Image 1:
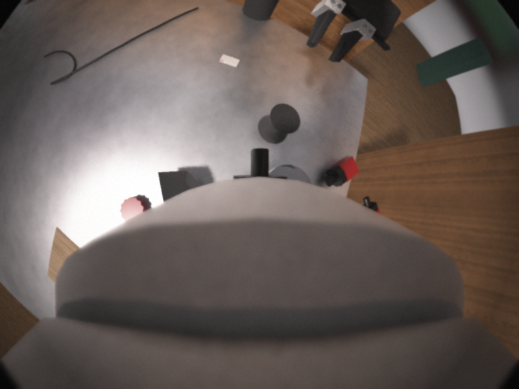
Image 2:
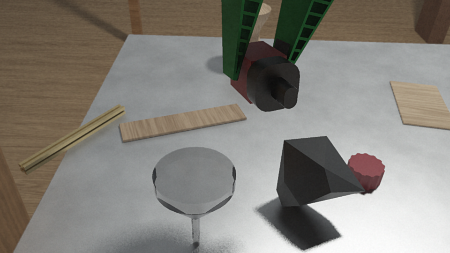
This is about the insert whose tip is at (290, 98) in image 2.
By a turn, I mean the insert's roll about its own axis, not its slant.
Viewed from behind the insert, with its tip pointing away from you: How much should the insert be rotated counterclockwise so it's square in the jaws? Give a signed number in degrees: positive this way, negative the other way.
16.7
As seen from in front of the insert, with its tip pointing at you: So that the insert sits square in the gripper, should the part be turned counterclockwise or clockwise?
Clockwise
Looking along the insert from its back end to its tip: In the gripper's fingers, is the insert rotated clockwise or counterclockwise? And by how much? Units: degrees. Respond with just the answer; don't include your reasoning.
Clockwise, 16.7°
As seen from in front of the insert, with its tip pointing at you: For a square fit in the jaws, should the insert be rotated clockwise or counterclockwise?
Clockwise
